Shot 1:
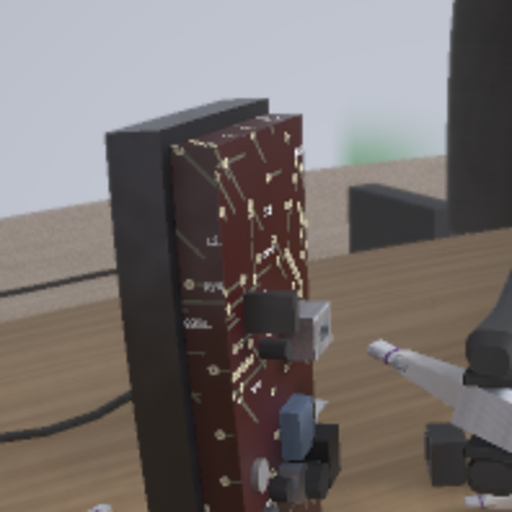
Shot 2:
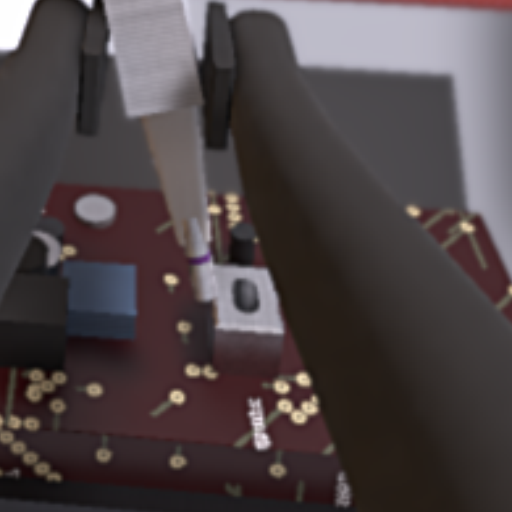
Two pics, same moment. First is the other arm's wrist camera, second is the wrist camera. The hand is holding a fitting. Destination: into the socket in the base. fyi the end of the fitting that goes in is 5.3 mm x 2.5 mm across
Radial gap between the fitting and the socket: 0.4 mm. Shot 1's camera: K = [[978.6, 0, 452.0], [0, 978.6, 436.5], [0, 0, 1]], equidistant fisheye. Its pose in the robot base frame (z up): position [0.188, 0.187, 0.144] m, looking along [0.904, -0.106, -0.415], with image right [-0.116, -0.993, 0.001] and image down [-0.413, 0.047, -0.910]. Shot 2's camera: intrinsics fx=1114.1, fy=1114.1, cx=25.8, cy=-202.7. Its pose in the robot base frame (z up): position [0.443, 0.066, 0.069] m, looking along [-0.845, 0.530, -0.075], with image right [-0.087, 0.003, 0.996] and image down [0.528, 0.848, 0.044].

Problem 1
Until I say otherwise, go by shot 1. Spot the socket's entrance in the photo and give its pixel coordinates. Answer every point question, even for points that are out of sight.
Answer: (324, 330)
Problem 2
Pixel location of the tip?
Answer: (374, 347)
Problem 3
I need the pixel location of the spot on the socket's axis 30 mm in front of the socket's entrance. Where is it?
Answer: (489, 337)
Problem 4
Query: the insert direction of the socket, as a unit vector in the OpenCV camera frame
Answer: [-0.99, -0.06, 0.13]
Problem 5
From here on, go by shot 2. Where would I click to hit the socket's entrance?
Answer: (245, 295)
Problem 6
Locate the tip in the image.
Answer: (205, 292)
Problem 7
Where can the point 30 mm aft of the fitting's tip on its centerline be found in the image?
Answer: (152, 30)
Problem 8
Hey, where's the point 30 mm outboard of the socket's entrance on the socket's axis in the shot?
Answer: (265, 81)
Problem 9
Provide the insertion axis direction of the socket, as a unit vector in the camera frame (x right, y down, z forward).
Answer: [-0.02, 0.95, 0.30]
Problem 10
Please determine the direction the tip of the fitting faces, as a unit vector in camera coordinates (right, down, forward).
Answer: [0.19, 0.98, -0.09]
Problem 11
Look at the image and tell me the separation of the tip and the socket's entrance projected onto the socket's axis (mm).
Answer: 7.3 mm
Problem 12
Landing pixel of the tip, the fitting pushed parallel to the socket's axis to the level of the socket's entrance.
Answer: (201, 344)
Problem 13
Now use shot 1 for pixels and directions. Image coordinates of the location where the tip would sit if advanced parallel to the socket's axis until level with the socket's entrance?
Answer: (337, 346)
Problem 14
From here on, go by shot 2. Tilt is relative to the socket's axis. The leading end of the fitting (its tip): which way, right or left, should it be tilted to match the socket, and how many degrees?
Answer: Left, 17°
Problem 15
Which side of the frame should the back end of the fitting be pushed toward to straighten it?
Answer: Right
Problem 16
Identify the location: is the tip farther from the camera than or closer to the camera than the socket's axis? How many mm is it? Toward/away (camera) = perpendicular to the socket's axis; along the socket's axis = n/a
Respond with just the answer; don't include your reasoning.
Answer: closer, 9.2 mm
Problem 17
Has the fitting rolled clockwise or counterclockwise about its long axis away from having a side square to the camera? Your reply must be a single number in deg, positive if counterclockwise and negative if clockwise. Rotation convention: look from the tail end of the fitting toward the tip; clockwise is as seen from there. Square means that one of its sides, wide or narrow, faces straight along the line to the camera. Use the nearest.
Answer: -4
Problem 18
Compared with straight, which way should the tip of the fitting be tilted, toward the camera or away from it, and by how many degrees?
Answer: Away from the camera, 20°
